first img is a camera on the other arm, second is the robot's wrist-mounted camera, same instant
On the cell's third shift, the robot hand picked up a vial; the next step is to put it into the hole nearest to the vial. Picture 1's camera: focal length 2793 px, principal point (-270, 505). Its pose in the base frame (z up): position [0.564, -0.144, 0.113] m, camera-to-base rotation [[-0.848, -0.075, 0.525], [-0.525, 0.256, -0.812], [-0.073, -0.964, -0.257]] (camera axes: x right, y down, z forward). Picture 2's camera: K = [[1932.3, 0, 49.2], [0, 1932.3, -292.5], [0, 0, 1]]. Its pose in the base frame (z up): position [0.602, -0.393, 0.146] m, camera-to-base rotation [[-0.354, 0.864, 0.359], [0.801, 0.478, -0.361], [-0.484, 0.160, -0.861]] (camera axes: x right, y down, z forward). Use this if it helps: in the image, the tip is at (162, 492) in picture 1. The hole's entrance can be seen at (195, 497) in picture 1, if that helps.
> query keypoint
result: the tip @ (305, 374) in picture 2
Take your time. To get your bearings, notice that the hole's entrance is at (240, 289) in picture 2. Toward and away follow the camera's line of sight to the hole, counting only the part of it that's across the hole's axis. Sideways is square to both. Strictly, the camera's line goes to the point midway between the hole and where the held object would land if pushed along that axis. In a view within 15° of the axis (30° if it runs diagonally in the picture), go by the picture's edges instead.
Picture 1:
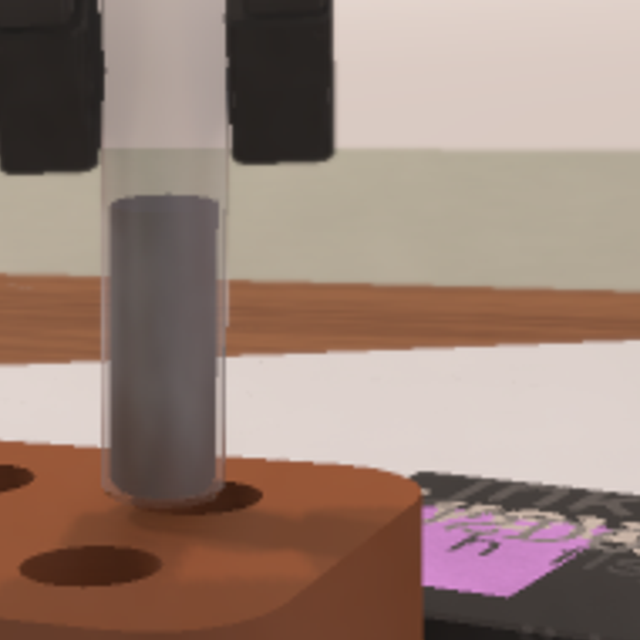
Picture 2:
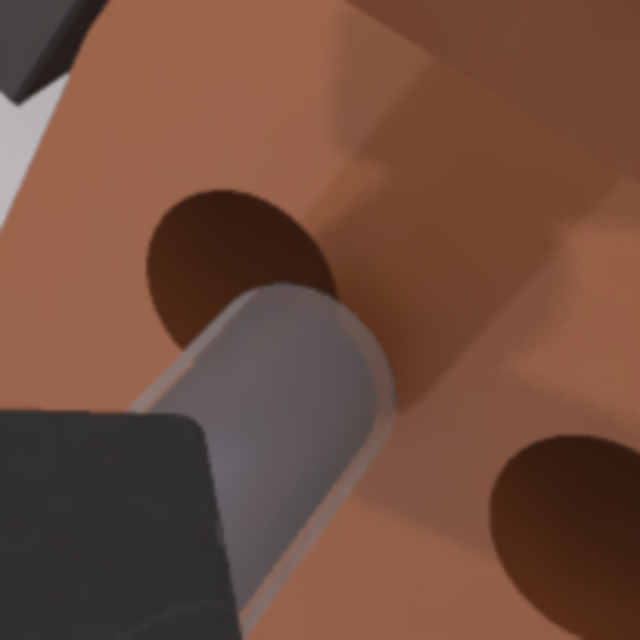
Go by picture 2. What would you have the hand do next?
Swing the vial's tail end 2 degrees further from the camera, pivoting on its tip. Shift the vial 6.6 mm to the left. Then push it straight in.

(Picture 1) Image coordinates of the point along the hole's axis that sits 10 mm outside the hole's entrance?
(193, 405)

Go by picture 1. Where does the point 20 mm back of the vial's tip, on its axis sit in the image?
(163, 304)

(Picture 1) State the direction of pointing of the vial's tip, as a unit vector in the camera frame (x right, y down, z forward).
[0.04, 0.96, 0.27]

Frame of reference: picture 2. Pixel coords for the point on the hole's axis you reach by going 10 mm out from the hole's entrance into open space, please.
(176, 357)

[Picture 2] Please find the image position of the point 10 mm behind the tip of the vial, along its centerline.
(246, 444)

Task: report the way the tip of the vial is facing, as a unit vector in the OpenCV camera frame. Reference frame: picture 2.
[0.47, -0.12, 0.87]

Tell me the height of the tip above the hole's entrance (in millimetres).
2.1

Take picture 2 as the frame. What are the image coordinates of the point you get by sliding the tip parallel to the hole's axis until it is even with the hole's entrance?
(317, 359)

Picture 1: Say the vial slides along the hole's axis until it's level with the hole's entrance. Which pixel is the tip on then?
(162, 512)

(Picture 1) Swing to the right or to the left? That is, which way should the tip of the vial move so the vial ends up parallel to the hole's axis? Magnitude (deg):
2 degrees right

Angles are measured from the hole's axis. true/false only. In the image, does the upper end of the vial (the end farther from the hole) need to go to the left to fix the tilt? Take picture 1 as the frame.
true
